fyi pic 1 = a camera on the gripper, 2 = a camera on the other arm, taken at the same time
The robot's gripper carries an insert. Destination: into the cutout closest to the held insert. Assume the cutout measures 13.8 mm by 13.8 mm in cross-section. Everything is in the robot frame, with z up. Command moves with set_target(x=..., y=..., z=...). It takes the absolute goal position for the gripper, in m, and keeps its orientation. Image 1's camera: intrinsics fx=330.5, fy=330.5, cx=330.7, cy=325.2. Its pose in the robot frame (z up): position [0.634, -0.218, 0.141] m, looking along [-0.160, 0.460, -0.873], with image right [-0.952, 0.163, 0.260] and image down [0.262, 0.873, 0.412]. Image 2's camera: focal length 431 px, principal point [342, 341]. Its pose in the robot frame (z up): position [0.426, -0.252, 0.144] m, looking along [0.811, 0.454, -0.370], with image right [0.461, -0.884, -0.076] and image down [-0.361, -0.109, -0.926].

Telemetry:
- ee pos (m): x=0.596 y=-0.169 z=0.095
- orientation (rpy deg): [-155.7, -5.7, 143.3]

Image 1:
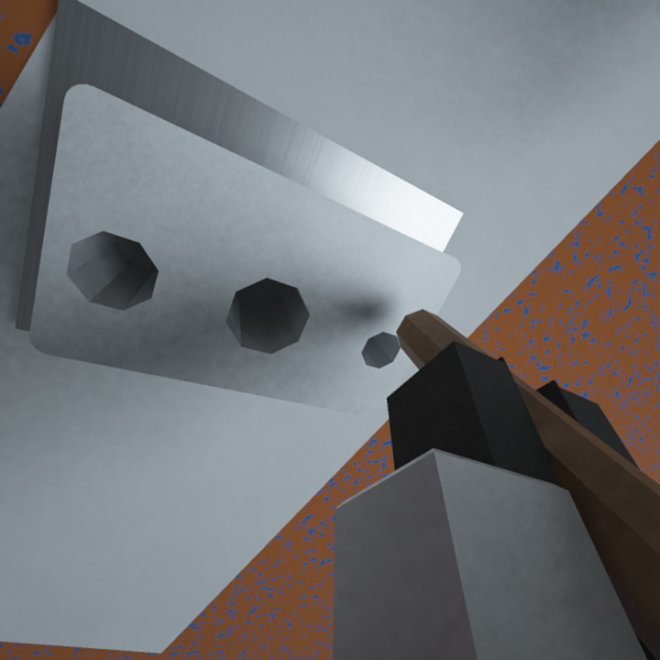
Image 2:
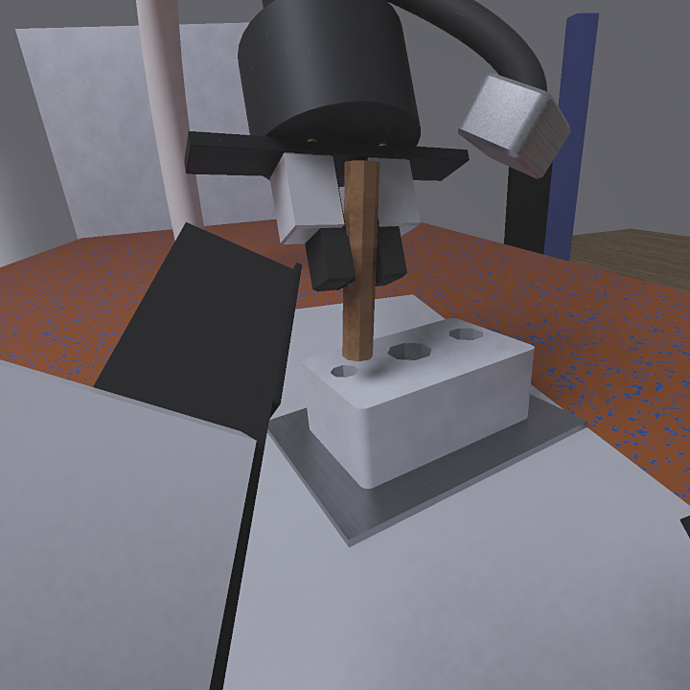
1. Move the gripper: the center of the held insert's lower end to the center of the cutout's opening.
set_target(x=0.604, y=-0.157, z=0.081)
